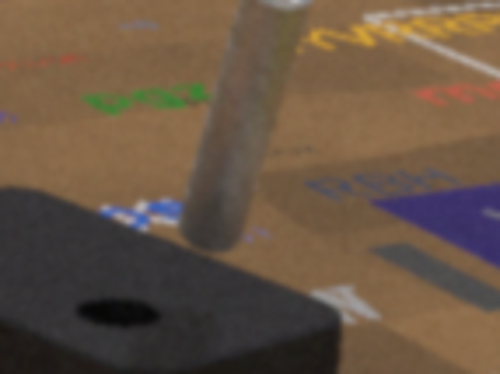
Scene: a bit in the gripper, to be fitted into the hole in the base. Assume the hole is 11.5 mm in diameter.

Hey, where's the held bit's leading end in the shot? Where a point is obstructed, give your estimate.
(208,232)
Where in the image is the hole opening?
(118,311)
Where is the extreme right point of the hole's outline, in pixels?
(161,315)
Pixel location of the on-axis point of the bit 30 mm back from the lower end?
(255,72)
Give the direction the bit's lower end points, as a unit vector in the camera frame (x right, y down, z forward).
[-0.18, 0.78, 0.60]
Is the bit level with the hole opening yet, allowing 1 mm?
no
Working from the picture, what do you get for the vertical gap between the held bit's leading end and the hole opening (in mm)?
10.6 mm
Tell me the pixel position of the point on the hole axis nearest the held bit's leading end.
(123,235)
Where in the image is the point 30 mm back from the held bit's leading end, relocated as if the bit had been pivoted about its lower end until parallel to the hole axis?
(224,16)
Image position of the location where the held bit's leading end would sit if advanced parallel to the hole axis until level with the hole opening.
(203,308)
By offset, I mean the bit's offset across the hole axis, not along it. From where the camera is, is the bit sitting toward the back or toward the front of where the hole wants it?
back
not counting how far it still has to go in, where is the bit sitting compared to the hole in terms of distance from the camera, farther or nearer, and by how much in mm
farther, 3.8 mm
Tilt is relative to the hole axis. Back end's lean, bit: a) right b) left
a
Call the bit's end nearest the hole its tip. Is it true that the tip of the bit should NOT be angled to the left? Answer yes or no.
yes
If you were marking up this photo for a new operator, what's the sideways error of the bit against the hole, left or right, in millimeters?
Right, 11.3 mm
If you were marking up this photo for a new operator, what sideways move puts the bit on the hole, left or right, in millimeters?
Left, 11.3 mm
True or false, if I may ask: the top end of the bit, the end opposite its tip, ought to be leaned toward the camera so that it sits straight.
False
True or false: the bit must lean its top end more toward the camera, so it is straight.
False
